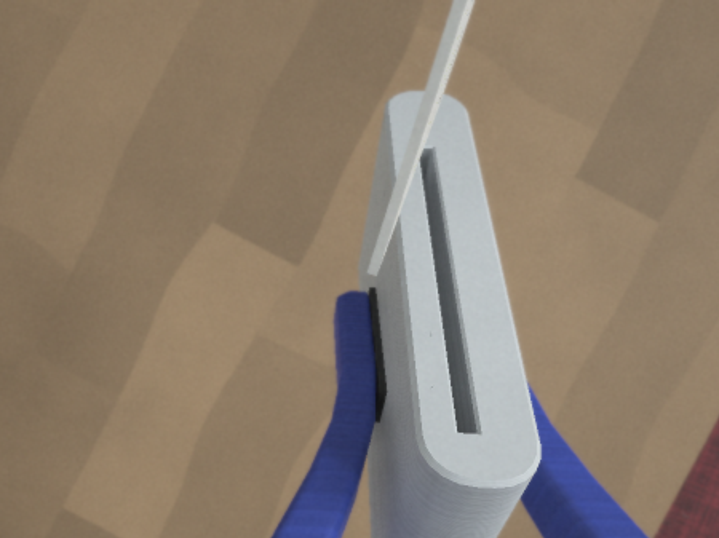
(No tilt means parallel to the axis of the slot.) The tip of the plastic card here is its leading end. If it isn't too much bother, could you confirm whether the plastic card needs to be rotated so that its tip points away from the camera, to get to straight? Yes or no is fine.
Yes
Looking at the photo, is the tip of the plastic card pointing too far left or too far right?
It's pointing too far left.
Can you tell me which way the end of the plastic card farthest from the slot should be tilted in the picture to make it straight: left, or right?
Left
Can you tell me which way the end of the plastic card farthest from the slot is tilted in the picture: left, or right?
Right
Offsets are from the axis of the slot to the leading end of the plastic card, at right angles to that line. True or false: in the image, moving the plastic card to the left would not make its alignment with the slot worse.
False
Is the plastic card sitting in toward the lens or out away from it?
in
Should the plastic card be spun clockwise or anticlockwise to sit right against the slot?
anticlockwise
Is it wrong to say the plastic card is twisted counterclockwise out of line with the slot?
Yes
